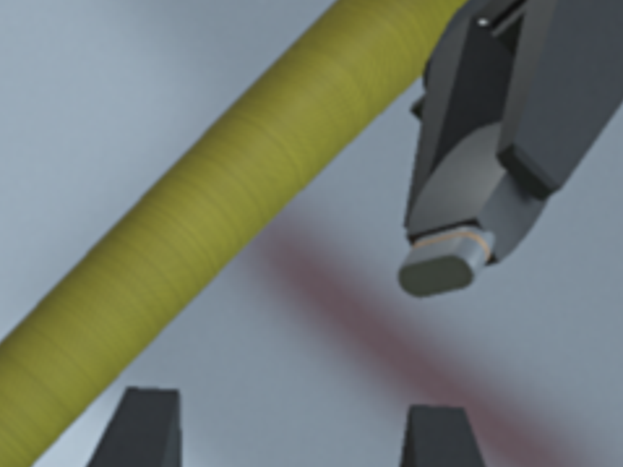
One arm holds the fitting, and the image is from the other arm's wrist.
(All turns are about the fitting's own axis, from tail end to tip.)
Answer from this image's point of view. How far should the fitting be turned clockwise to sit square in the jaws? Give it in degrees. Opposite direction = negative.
-19
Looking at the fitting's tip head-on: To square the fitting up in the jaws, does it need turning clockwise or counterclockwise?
counterclockwise
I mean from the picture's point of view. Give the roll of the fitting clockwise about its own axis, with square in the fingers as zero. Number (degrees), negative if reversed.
19
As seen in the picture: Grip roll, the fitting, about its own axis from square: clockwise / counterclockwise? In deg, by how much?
19 degrees clockwise
